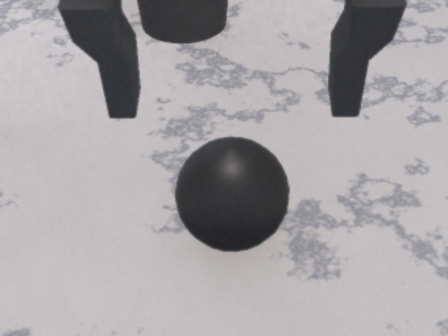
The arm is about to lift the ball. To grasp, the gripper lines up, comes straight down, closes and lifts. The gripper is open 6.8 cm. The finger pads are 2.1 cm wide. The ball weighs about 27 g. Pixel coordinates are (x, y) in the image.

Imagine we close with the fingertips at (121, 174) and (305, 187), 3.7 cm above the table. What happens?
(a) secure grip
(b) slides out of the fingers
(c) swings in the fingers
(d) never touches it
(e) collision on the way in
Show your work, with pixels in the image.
Way in: clear.
The fingers overlap it by 0.6 cm from their tips.
They meet a corner or a slope.
That's too steep for friction to hold.
Answer: b
